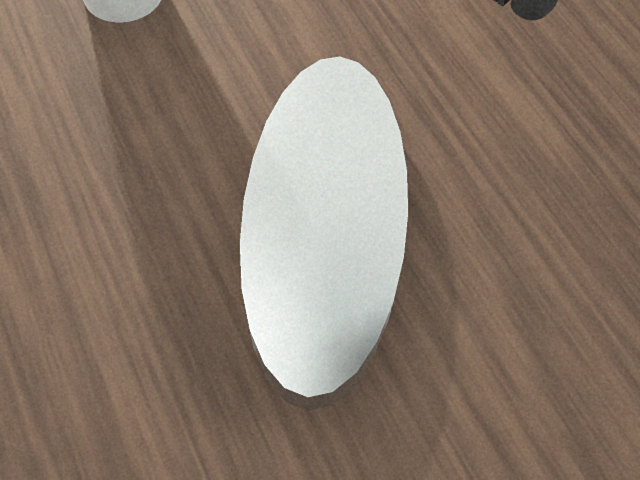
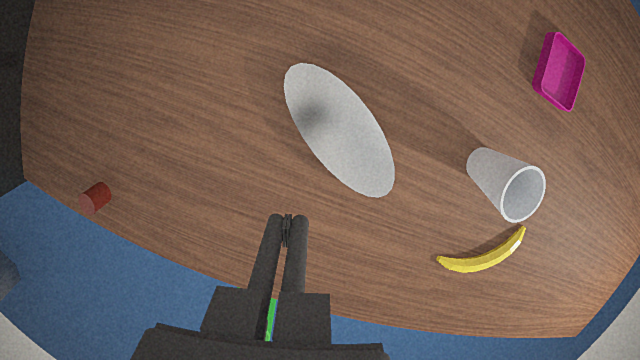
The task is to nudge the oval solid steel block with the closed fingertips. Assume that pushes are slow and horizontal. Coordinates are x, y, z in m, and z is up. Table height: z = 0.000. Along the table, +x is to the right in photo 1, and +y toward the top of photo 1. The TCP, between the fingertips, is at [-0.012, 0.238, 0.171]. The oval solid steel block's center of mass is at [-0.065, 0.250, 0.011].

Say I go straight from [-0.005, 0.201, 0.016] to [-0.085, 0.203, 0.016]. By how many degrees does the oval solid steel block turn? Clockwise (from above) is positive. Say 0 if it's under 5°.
34
